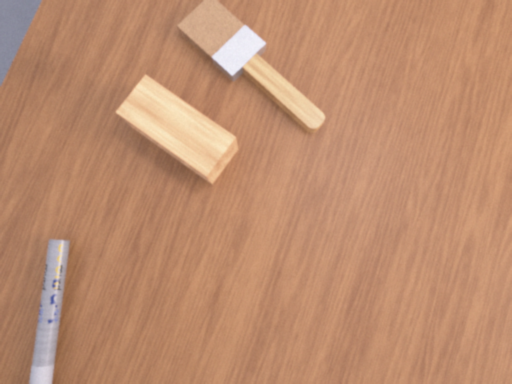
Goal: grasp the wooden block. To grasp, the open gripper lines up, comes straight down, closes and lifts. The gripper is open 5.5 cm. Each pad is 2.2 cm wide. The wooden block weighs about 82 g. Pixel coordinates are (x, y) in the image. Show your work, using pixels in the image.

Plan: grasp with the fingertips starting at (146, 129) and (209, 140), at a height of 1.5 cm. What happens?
Way in: a finger hits the wooden block at (213, 144).
Answer: A finger hits the wooden block on the way in.
